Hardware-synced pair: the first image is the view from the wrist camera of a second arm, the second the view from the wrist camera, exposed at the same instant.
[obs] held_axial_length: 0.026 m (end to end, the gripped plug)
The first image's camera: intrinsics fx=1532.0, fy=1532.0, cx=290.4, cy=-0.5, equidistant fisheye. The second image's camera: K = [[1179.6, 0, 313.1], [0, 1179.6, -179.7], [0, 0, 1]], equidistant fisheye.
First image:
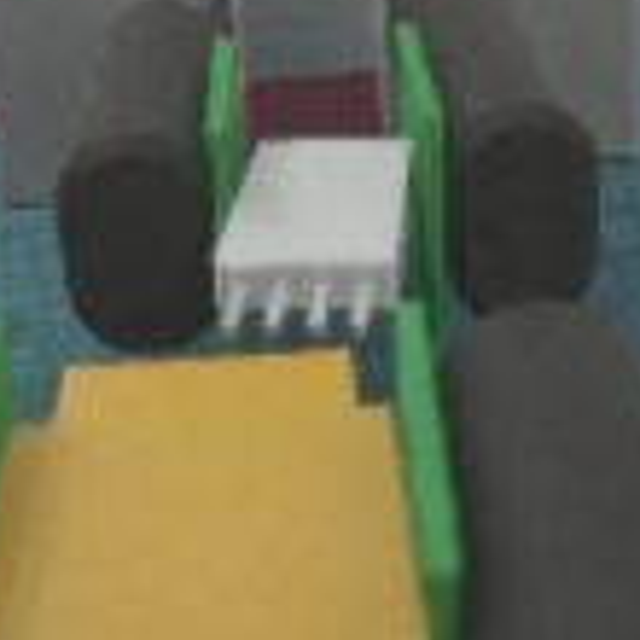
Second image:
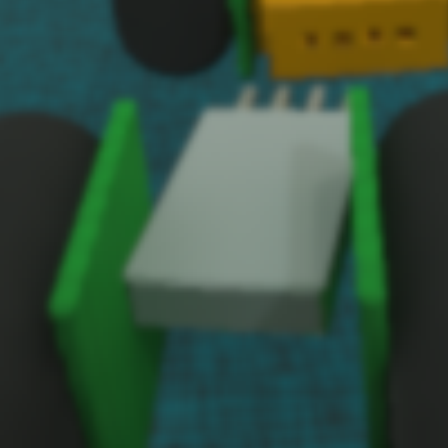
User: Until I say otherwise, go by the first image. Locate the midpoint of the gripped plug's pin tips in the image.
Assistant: (292, 332)
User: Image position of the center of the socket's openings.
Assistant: (213, 414)
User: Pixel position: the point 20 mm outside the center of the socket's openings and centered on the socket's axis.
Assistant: (220, 252)
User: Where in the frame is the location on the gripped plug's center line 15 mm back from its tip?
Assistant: (321, 223)
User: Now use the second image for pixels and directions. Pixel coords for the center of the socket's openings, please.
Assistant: (358, 38)
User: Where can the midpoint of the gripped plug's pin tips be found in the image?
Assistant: (302, 92)
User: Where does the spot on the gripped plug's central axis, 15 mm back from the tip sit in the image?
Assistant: (262, 203)
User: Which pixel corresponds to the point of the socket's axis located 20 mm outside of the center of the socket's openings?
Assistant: (367, 167)
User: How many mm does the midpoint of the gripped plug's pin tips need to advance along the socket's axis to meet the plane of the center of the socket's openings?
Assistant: 8.6 mm
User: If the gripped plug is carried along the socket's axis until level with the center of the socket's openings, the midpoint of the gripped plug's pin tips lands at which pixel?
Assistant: (303, 42)
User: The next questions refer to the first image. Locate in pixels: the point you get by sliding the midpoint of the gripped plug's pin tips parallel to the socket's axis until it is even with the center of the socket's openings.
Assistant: (296, 409)
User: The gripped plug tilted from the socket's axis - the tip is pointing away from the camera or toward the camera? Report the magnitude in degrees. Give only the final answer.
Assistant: 0.7° away
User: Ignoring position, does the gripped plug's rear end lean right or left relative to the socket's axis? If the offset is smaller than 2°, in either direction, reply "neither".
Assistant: right
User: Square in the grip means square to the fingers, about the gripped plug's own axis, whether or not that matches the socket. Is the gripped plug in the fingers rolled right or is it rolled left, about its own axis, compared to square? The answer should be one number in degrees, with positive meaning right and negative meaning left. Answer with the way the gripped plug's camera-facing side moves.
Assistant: 0.0
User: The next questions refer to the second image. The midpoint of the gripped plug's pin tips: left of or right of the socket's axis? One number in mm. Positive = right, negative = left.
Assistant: -4.4
